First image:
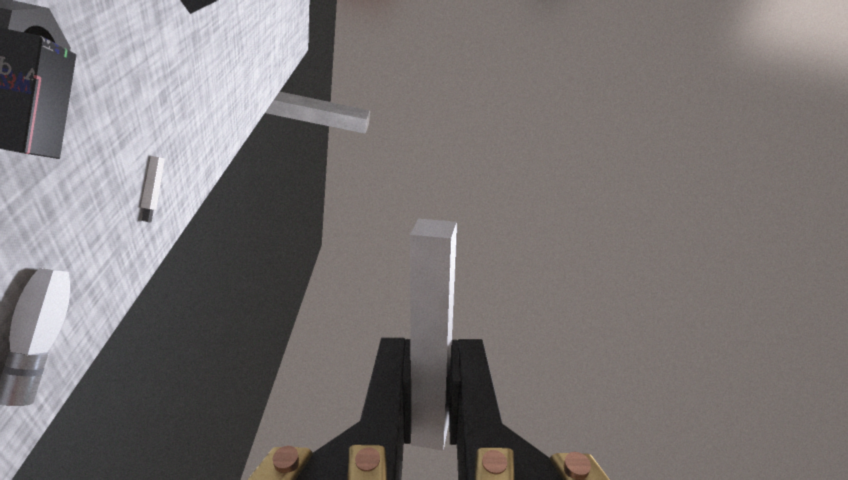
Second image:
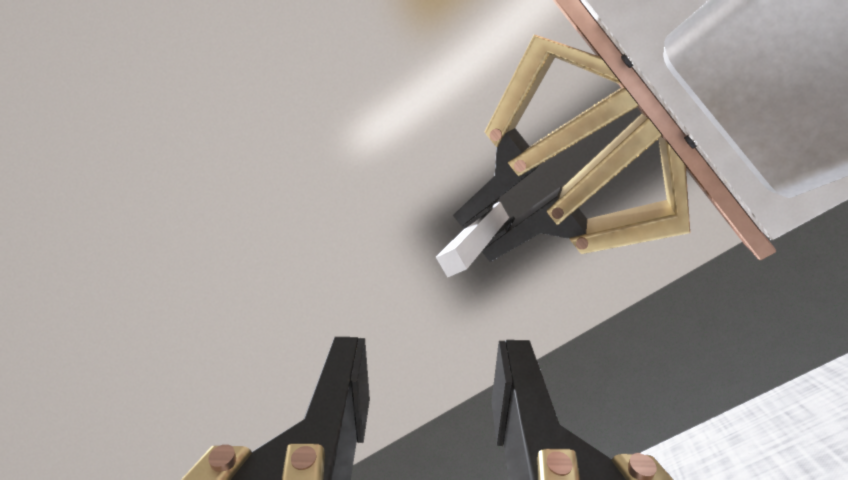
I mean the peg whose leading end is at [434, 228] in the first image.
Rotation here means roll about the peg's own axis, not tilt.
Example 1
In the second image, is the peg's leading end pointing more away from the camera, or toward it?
Toward
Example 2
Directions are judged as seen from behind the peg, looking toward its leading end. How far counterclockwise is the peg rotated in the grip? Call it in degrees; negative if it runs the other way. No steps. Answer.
10
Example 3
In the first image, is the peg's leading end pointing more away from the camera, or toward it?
Toward
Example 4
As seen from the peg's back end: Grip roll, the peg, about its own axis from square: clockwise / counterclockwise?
Counterclockwise
